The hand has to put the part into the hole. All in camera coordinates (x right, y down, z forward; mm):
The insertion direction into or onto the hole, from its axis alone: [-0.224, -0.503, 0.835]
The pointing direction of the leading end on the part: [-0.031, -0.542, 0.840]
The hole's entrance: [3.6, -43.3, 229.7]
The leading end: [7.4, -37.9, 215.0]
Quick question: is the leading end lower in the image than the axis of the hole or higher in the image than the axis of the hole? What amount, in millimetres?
3 mm higher

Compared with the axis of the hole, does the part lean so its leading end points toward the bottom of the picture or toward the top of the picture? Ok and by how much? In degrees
2° up

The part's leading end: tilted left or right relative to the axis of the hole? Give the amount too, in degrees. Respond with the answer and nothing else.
11° right
